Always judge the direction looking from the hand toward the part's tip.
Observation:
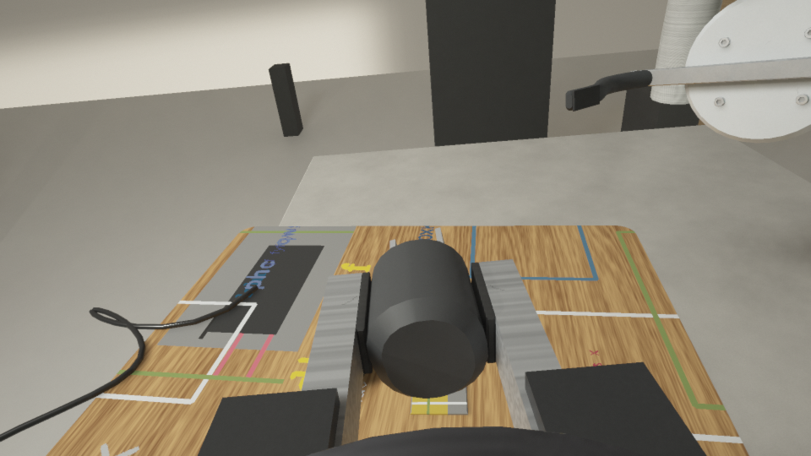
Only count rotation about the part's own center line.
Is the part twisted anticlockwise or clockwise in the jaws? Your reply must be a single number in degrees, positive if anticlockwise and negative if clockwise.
+11

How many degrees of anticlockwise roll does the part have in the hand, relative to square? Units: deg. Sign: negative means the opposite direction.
+11
